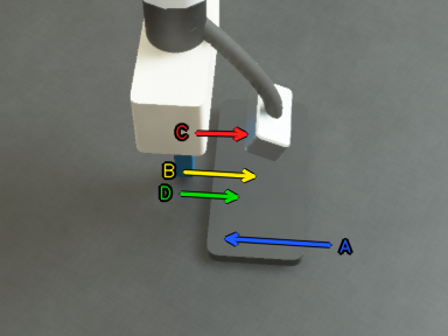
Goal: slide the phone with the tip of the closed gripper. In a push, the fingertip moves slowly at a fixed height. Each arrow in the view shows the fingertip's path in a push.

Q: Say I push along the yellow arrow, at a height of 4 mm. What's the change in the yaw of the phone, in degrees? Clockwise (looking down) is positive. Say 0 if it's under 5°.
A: 0
